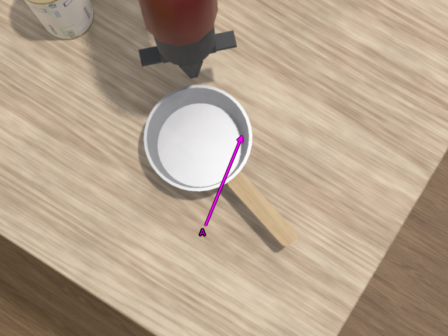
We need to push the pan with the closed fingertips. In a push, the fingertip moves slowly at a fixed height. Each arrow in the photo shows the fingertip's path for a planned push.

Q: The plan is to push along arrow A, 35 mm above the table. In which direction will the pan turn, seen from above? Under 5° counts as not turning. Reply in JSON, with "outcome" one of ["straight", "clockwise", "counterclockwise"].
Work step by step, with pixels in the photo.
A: The push goes from [205, 225] to [241, 136].
In the photo, it goes mostly up.
The center of mass is at [203, 146].
The push's line passes right of the center of mass.
Pushing up, right of the center of mass, turns it counterclockwise.
Answer: {"outcome": "counterclockwise"}
